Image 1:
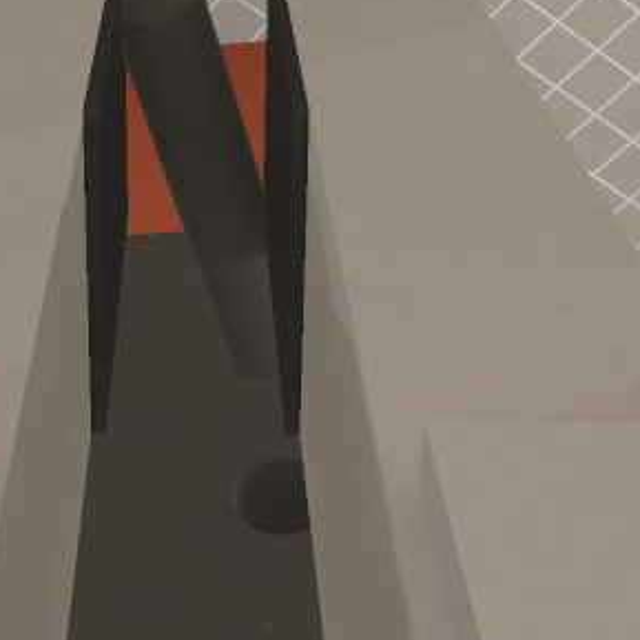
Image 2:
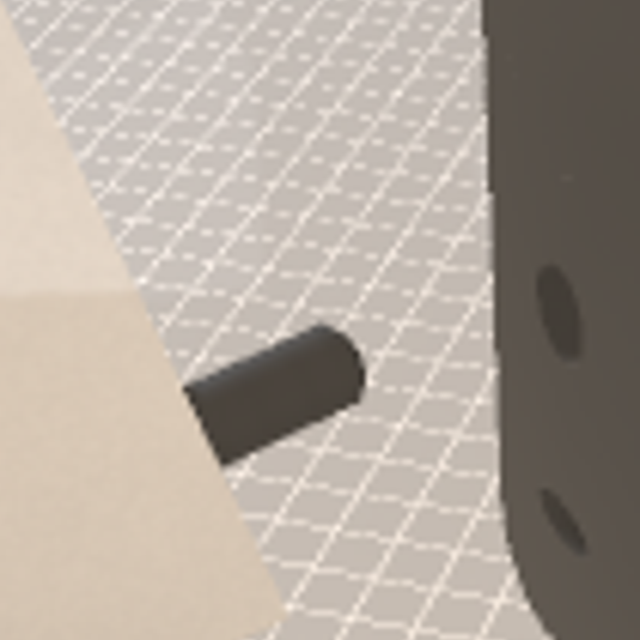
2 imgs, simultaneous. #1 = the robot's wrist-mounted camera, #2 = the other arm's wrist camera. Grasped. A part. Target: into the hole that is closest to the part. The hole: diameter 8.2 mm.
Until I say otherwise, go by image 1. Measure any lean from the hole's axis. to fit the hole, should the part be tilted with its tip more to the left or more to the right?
left
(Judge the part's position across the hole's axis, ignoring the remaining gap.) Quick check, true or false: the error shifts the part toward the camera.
True
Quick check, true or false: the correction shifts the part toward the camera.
False
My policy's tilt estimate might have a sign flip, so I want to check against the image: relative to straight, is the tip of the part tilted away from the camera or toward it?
The tip is tilted toward the camera.
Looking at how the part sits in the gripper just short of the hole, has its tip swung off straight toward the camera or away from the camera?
Its tip has swung 4° toward the camera.
